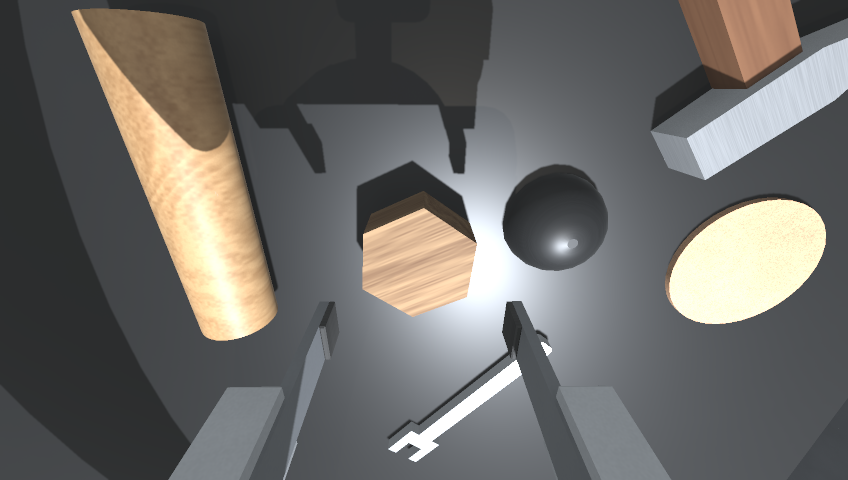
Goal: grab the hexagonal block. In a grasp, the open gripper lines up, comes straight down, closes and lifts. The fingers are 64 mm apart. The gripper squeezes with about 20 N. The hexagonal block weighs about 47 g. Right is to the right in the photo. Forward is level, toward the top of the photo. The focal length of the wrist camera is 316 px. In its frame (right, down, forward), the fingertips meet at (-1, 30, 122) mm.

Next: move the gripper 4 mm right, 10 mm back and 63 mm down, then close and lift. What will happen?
A finger hits the hexagonal block on the way in.

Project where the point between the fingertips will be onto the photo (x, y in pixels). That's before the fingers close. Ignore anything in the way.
(427, 258)

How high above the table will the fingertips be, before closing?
10 mm

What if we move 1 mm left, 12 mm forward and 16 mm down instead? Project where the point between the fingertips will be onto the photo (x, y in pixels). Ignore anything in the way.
(418, 268)

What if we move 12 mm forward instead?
(420, 291)
